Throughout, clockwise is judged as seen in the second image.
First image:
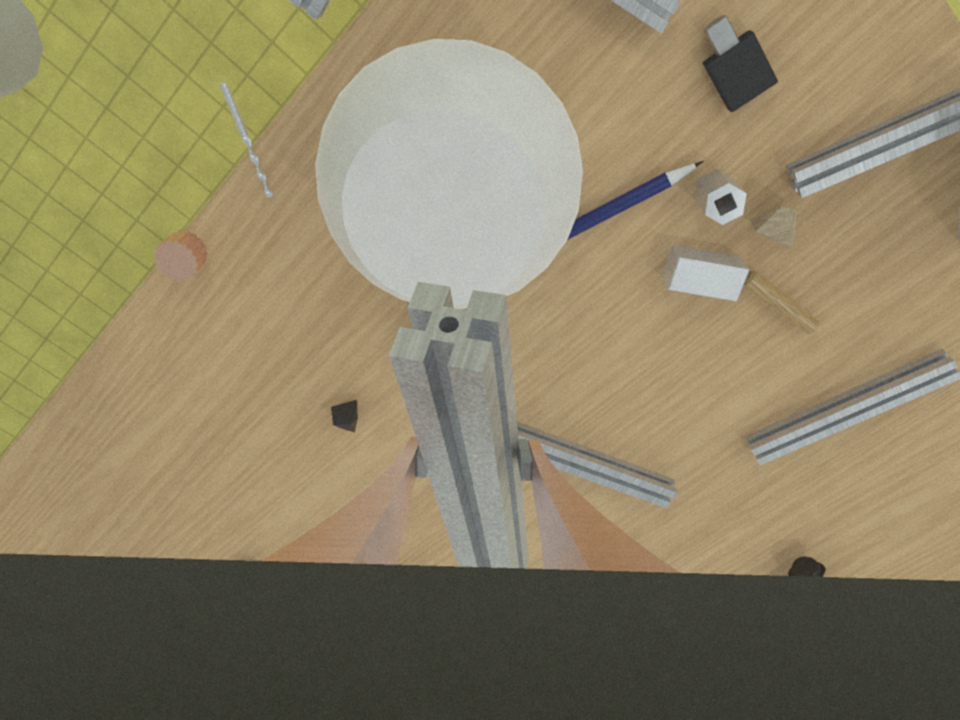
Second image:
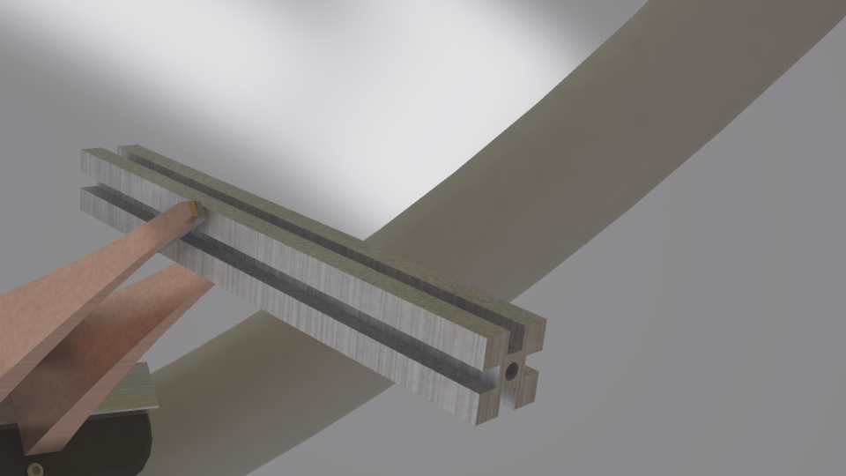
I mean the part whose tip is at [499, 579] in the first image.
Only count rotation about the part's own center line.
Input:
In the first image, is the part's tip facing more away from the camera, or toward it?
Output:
away
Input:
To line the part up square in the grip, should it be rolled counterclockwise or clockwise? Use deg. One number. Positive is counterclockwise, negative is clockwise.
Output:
-13
